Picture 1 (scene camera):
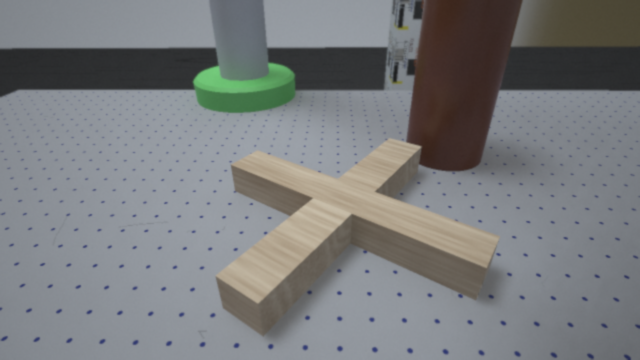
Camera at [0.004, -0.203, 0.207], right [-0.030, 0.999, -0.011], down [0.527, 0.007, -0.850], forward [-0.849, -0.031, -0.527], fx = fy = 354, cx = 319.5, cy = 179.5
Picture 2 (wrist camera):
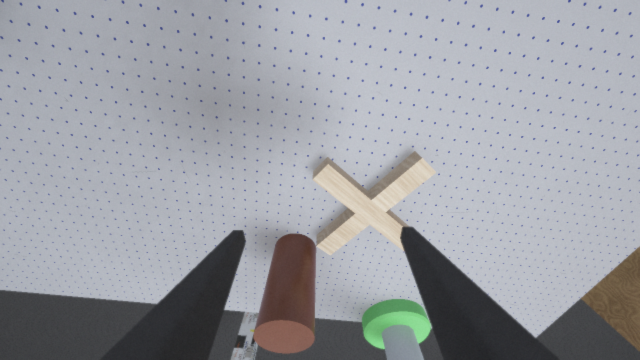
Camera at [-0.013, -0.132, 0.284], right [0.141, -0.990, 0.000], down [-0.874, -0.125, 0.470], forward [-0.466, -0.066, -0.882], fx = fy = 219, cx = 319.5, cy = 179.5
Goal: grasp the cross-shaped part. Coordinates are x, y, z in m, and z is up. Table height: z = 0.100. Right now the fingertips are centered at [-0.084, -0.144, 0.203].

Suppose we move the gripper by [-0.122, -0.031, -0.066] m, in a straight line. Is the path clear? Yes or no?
No

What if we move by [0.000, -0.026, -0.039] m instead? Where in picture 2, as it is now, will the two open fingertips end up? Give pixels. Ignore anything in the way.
[303, 197] and [420, 195]

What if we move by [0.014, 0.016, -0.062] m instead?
[248, 155] and [356, 153]

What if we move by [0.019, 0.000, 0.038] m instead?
[203, 276] and [465, 272]

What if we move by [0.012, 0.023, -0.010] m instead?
[202, 198] and [355, 194]

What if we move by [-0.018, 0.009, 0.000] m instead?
[227, 260] and [372, 257]

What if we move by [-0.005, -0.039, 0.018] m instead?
[323, 283] and [498, 280]

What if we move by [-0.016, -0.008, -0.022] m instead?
[268, 230] and [392, 228]

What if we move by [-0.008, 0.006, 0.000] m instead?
[232, 246] and [384, 243]
